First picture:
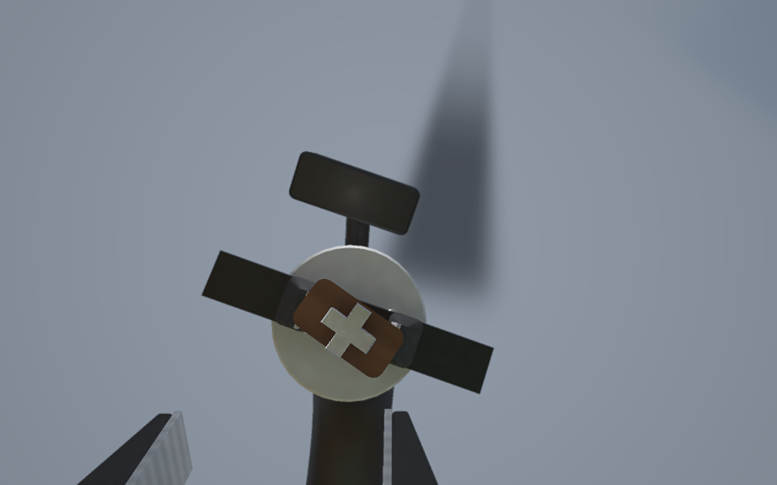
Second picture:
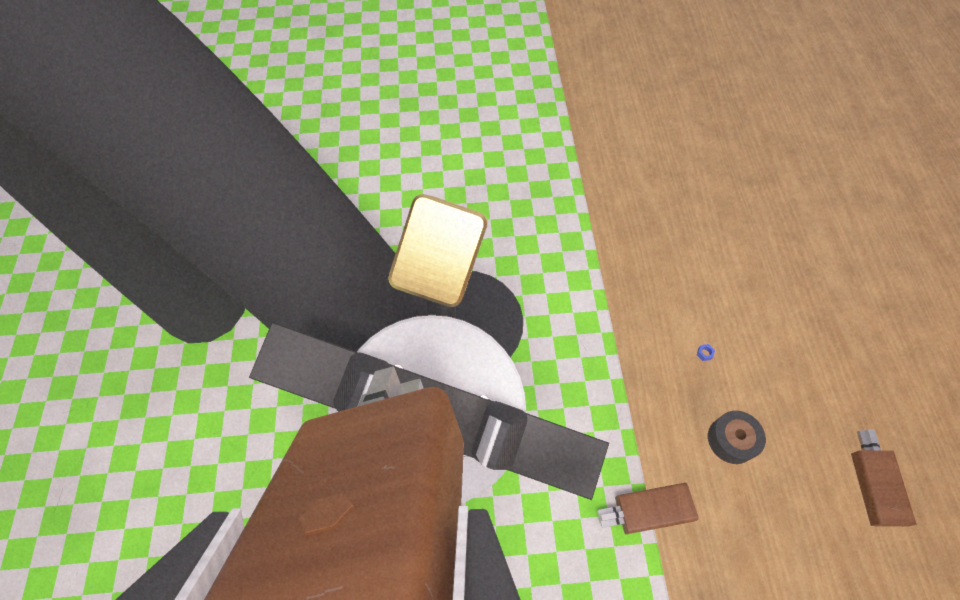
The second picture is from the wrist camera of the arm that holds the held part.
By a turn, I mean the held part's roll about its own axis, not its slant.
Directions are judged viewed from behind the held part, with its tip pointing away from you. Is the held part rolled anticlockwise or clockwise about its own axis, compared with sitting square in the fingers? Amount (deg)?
anticlockwise, 15°
